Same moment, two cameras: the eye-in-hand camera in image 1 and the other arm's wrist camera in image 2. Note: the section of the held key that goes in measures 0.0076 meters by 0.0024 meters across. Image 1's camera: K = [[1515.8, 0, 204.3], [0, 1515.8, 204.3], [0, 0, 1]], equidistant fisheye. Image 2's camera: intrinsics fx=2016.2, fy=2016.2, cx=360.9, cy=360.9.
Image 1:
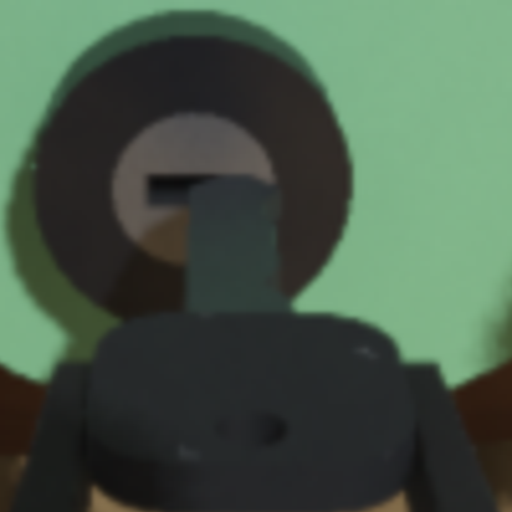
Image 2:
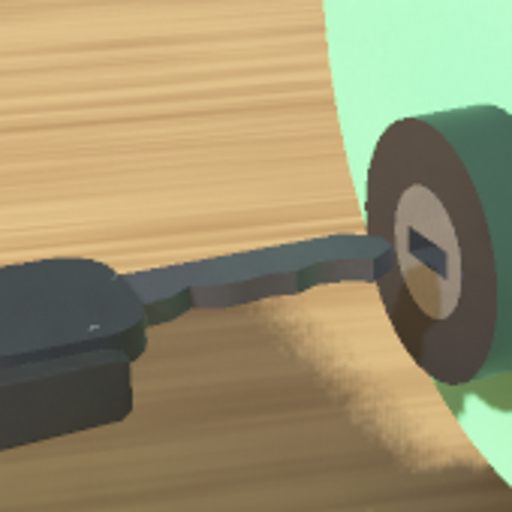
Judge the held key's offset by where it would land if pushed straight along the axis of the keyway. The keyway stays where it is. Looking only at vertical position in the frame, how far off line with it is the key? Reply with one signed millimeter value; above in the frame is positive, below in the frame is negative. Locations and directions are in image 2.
+0.8 mm
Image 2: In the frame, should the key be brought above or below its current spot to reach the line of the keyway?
Below
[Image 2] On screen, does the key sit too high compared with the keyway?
Yes
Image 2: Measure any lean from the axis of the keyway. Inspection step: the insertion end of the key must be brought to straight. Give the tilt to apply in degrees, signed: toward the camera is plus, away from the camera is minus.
-2.7°
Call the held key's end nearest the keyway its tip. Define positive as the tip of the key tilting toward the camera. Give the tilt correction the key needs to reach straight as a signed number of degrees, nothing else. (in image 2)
-2.7
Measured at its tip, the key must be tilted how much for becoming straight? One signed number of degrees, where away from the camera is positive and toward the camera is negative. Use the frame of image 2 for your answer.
+2.7°
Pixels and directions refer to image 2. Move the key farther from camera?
Yes
